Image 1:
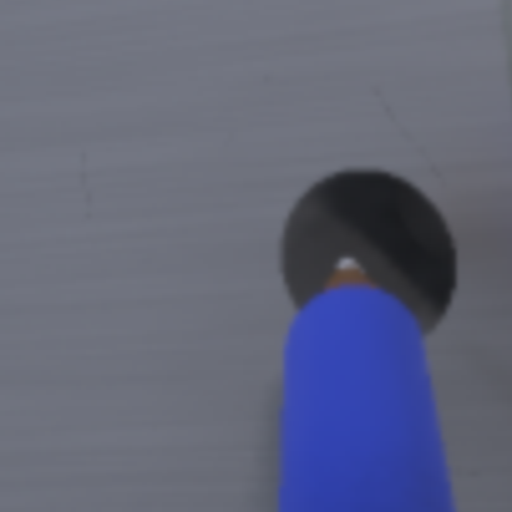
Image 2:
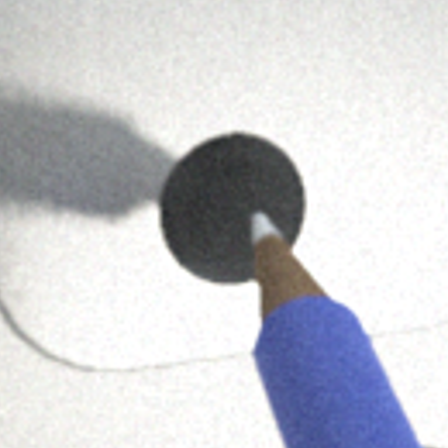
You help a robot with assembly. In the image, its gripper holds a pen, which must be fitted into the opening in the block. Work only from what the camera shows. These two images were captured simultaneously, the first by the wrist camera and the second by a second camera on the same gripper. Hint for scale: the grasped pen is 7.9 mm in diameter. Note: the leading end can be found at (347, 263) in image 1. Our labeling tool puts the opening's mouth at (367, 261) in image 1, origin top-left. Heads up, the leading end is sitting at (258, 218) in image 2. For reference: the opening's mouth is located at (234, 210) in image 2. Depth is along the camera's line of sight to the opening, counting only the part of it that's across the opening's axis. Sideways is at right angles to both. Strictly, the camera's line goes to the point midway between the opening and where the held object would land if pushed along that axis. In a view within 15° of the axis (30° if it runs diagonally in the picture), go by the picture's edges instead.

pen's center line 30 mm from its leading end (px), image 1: (361, 449)
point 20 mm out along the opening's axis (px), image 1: (260, 337)
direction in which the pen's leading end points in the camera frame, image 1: [0.00, -0.06, 1.00]
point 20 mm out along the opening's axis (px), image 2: (327, 265)
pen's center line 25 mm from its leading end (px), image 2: (340, 421)
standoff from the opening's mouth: 3.9 mm
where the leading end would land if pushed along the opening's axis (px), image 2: (242, 209)
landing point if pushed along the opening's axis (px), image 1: (365, 251)

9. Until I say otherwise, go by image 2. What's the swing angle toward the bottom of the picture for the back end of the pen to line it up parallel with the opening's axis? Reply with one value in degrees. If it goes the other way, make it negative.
-19.6

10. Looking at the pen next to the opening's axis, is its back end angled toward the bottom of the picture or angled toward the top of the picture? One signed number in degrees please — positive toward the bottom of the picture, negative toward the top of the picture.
19.6

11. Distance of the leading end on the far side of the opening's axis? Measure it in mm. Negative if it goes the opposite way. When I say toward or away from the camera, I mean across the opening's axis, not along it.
0.6

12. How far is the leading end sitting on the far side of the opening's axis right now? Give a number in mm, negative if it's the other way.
0.6
